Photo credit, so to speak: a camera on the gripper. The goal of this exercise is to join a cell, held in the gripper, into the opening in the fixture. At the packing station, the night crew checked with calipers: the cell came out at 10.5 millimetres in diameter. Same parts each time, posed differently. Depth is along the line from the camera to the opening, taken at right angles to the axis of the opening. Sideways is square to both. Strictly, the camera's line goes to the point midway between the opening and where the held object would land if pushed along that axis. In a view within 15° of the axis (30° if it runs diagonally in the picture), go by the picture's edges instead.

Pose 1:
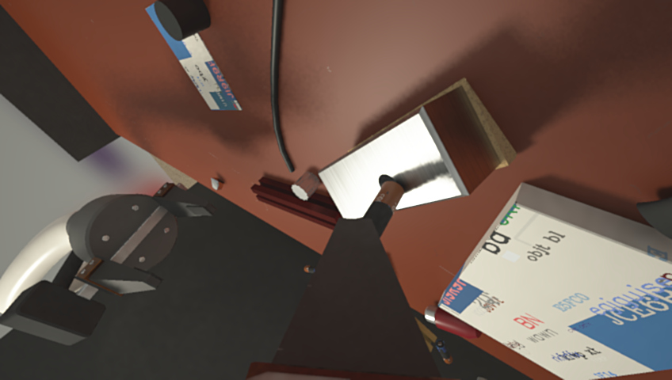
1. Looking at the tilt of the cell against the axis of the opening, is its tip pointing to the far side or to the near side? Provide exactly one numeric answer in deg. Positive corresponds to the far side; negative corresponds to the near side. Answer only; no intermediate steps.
2
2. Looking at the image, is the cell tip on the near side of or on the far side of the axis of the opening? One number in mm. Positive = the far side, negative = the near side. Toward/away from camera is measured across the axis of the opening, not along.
-3
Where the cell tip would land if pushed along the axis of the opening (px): x=396, y=187

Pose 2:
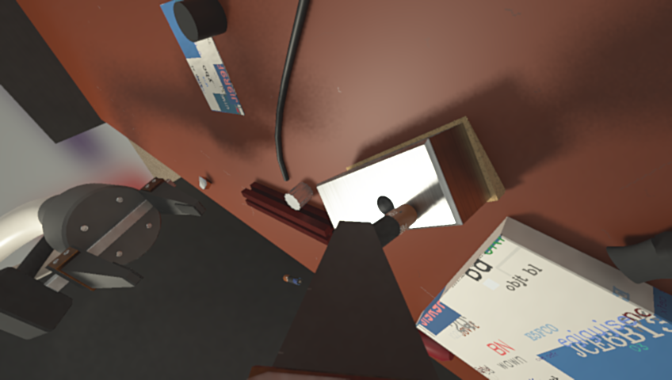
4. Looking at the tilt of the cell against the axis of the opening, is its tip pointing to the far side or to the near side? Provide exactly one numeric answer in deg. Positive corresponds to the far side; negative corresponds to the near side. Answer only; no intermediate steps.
0
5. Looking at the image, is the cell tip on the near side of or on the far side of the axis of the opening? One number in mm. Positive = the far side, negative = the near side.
-9
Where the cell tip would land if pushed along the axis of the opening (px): x=408, y=213

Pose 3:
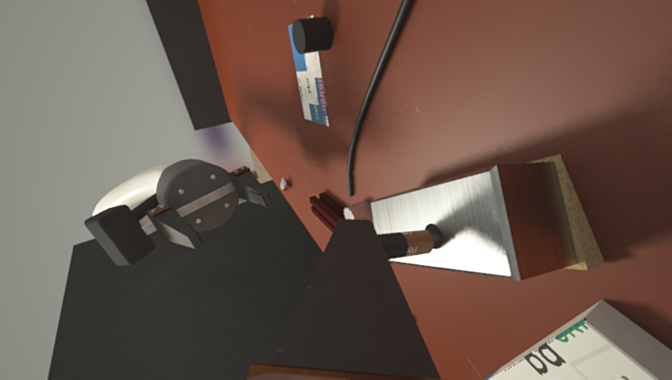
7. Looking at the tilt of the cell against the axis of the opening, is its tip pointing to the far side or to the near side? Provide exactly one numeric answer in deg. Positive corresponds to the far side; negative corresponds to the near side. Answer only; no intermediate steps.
1
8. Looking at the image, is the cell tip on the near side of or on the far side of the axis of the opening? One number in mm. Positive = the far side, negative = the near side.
2
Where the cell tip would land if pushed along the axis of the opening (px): x=431, y=240

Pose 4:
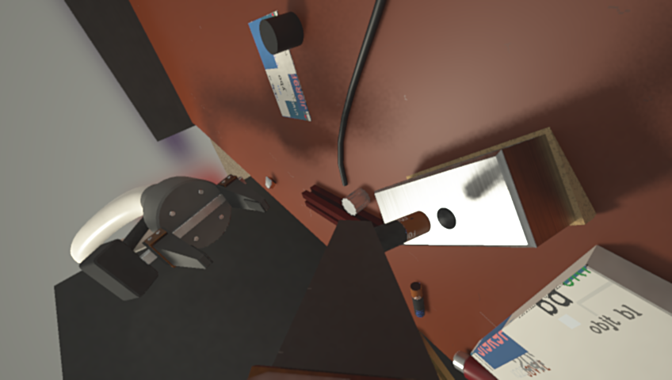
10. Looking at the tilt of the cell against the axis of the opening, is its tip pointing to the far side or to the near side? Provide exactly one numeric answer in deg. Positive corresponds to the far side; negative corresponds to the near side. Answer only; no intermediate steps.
-3
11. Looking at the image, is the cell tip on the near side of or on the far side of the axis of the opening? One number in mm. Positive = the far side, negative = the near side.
-4
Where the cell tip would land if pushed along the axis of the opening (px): x=448, y=209

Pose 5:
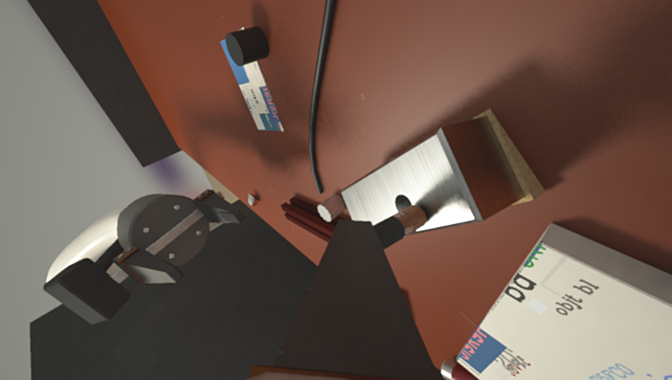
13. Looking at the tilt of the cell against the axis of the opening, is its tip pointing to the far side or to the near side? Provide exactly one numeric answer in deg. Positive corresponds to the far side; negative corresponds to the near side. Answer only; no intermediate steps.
-2
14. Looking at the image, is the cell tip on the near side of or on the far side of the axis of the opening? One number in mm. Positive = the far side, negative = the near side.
-7
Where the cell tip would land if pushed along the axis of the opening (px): x=419, y=214

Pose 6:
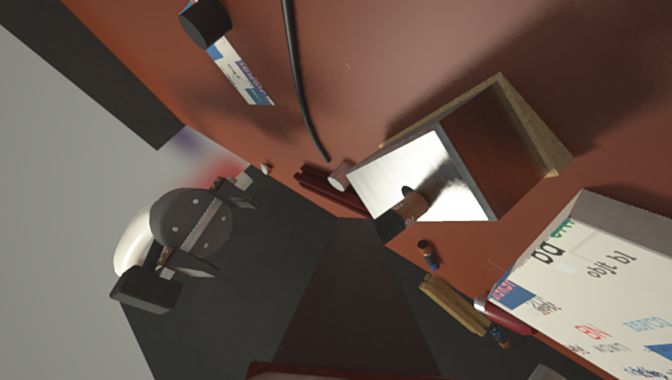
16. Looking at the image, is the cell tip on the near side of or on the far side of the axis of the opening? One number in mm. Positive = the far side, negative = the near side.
-3
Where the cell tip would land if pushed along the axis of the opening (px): x=420, y=201
